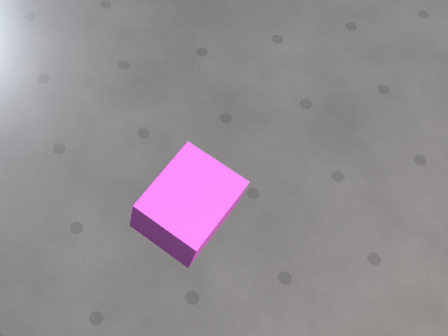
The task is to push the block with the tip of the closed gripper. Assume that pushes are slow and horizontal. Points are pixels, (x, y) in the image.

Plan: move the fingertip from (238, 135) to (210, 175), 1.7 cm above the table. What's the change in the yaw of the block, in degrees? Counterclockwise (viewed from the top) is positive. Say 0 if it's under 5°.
0
